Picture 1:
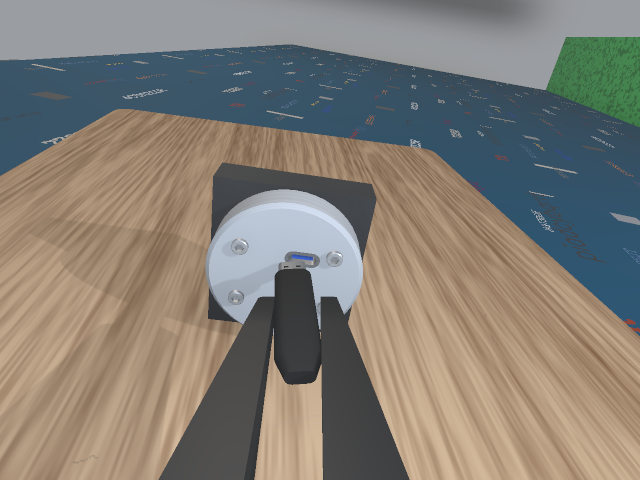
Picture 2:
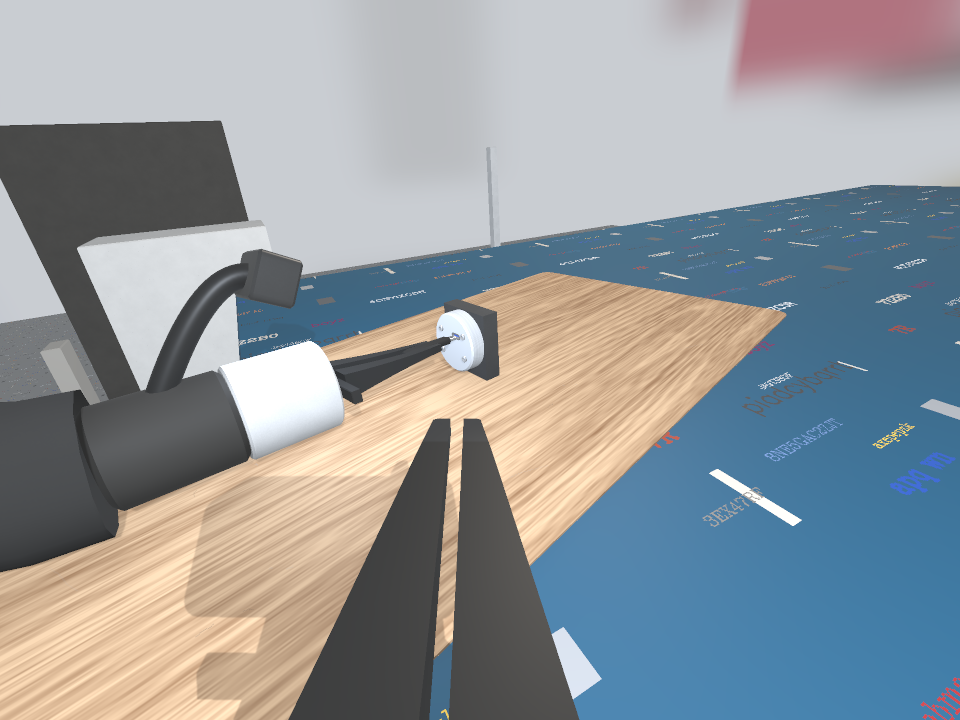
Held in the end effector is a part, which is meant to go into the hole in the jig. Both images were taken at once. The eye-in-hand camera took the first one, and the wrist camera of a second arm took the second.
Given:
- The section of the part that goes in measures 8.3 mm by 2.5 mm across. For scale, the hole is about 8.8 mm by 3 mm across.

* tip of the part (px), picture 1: (291, 264)
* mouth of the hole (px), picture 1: (302, 259)
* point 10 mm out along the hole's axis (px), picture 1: (301, 277)
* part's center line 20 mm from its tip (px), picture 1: (294, 301)
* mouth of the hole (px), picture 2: (455, 336)
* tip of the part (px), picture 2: (453, 337)
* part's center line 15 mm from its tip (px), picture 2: (438, 342)
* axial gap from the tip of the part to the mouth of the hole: 1 mm
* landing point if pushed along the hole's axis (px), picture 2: (453, 337)
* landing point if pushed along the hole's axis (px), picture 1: (292, 263)

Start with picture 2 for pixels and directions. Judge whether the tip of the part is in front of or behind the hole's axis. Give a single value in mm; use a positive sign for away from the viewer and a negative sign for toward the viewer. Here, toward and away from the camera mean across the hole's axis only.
4

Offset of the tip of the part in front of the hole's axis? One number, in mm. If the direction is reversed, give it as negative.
-4

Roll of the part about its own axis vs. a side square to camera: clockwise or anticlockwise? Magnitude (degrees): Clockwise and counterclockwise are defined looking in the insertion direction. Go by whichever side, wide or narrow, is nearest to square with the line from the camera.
Can't tell exactly from this view: somewhere between 51° clockwise and 9° clockwise. I'd look again from closer, or from another side.

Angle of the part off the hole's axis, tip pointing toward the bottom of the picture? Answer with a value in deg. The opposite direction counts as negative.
0

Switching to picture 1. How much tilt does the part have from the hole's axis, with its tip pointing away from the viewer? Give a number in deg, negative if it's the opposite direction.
2

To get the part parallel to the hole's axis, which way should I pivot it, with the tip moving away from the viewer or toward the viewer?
toward

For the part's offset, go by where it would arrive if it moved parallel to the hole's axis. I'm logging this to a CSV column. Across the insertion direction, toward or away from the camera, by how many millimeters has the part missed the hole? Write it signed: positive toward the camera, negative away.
-2

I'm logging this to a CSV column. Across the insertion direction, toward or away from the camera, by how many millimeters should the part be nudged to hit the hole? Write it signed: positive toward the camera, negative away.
2
